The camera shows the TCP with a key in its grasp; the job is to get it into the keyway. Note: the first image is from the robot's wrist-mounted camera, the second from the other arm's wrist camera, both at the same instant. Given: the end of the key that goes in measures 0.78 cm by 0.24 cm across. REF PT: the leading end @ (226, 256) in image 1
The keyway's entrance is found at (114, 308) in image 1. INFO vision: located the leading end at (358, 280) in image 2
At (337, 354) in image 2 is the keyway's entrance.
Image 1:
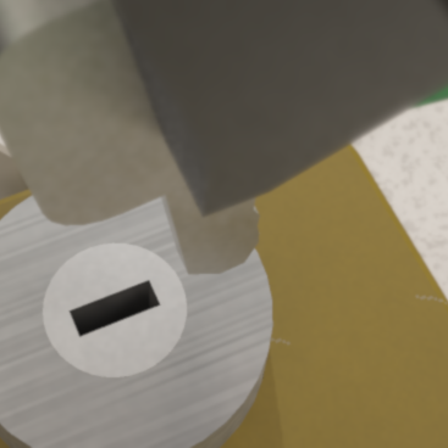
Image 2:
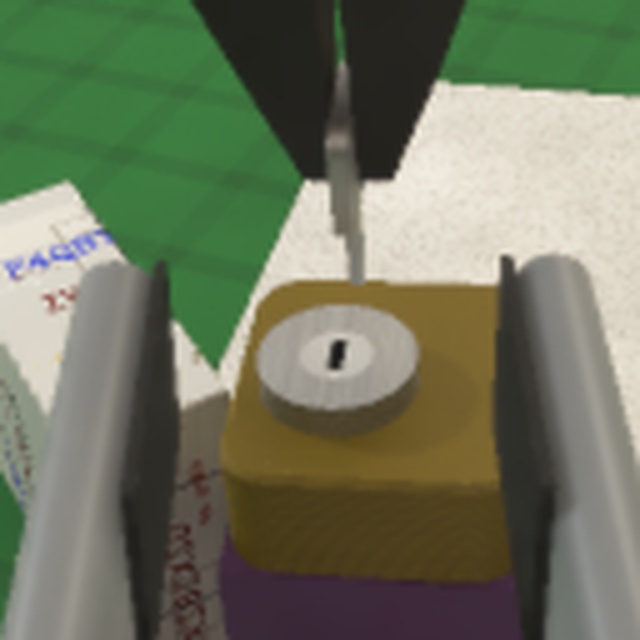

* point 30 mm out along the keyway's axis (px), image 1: (99, 146)
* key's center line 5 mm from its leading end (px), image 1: (222, 234)
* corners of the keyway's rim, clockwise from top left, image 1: (68, 310), (149, 279), (160, 305), (79, 337)
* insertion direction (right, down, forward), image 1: [0.00, 0.54, 0.84]
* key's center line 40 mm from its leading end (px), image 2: (345, 116)
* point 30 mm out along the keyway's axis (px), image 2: (326, 224)
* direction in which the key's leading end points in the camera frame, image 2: [0.08, 0.69, 0.72]
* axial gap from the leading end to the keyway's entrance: 10.2 mm
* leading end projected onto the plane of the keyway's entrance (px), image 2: (361, 323)
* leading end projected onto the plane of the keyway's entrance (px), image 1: (221, 302)
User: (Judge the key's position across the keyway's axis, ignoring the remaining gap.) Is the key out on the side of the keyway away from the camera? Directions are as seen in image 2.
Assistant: Yes
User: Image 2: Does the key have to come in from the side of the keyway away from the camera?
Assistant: Yes
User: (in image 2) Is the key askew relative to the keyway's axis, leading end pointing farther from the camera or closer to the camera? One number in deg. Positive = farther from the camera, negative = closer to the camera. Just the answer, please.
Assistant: 8
